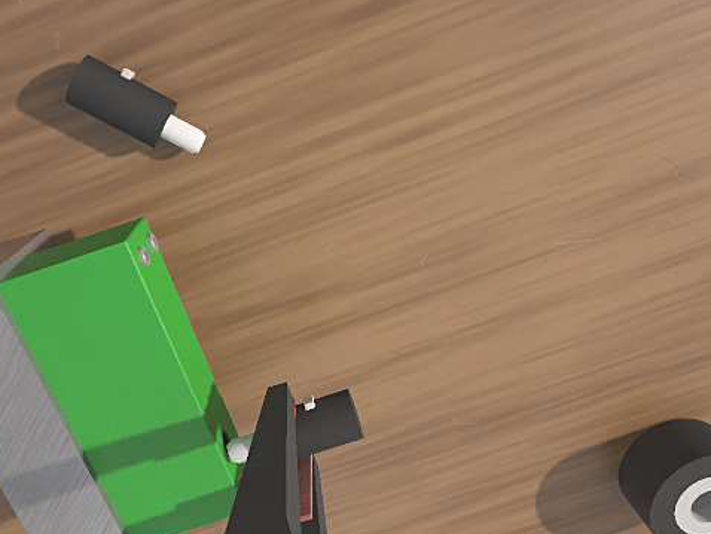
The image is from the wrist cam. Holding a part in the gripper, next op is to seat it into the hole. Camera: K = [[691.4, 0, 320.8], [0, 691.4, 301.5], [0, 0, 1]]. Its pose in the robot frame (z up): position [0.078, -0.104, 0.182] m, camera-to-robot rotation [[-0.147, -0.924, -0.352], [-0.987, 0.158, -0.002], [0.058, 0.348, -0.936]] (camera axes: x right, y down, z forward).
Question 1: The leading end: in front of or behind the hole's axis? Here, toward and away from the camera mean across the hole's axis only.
In front

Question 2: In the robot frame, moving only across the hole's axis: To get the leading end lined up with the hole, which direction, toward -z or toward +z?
-z

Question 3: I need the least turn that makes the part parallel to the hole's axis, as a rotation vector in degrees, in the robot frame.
[0, 0, 0]

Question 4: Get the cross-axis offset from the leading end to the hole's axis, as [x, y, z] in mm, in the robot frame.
[0.0, 0.0, -4.9]

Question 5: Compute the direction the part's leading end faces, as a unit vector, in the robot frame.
[-0.17, 0.99, 0.00]
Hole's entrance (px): [227, 443]
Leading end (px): [230, 453]
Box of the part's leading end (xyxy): [227, 444, 233, 462]
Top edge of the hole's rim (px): [223, 430]
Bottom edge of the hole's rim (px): [230, 456]
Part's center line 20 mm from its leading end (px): [307, 428]
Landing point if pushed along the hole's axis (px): [225, 454]
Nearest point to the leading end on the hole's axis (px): [231, 442]
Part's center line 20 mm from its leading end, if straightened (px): [307, 428]
